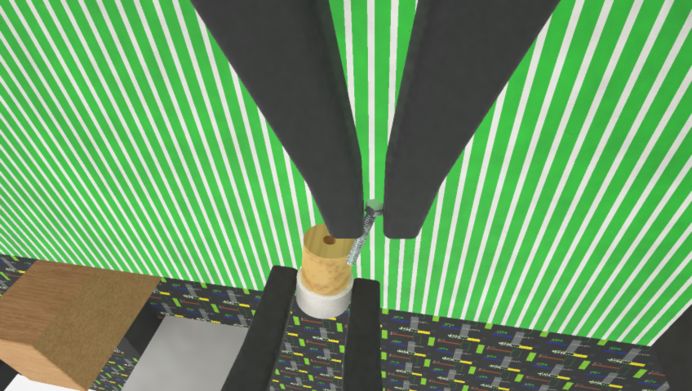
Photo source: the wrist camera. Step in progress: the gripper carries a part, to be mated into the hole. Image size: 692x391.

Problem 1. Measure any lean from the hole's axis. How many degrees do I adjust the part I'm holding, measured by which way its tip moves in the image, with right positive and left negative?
9°
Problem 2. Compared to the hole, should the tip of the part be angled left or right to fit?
Right.
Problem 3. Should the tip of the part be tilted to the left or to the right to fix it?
The tip should be tilted to the right.
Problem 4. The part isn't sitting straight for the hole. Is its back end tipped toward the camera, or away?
Toward
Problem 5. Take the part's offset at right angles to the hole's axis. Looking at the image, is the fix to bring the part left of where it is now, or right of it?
The fix is to bring it left.
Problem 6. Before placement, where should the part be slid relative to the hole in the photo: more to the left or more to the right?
It should be slid more to the left.
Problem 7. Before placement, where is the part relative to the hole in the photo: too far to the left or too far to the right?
It's too far to the right.
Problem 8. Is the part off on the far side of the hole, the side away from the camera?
No
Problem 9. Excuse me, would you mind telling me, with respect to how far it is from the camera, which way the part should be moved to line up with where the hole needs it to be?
Farther from the camera
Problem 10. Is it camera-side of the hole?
Yes.
